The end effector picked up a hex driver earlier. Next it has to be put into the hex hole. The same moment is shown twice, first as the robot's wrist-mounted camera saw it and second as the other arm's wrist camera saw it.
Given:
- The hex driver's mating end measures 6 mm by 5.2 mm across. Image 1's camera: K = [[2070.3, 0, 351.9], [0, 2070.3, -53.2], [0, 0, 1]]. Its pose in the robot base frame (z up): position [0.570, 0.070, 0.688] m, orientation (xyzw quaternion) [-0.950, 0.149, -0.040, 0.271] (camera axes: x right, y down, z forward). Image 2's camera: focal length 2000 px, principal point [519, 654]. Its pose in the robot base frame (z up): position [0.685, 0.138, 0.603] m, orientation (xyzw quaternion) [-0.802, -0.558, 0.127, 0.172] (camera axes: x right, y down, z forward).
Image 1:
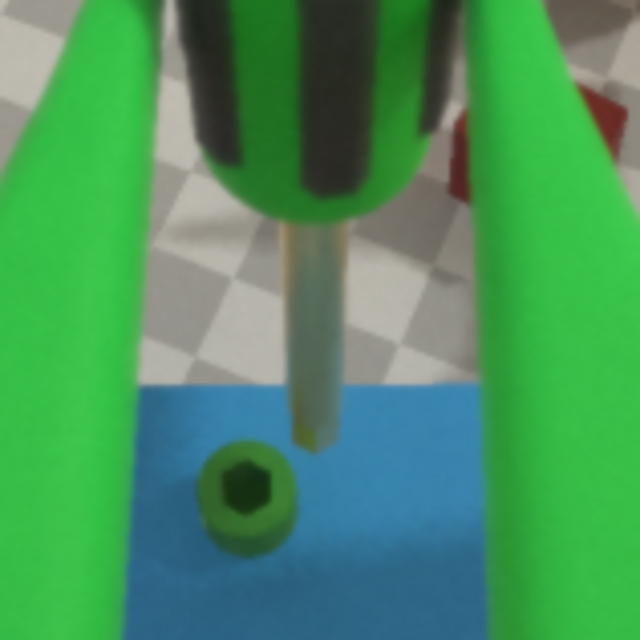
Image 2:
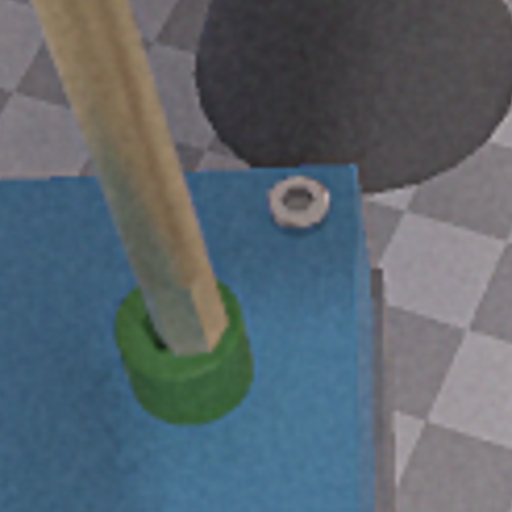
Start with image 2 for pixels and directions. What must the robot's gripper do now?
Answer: Turn the hex driver 3° clockwise, as seen from its top. Move the hex driver 1 mm left and 9 mm farther from the camera. Then slide it straight in.

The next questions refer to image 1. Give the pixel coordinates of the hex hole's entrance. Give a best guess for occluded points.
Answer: [246, 487]

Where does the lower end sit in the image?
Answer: [314, 429]

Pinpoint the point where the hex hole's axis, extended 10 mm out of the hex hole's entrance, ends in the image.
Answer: [241, 459]

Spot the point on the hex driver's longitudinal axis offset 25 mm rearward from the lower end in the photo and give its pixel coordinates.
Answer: [314, 354]

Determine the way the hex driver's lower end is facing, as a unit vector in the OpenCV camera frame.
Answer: [-0.02, 0.50, 0.86]

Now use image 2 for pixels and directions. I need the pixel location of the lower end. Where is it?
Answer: [192, 329]

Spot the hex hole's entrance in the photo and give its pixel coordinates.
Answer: [177, 321]

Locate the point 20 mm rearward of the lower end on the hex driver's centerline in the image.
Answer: [141, 179]

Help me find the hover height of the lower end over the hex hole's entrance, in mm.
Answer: 11

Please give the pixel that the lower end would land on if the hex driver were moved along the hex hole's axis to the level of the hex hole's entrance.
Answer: [212, 397]

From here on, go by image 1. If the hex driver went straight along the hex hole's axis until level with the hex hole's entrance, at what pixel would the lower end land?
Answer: [316, 459]
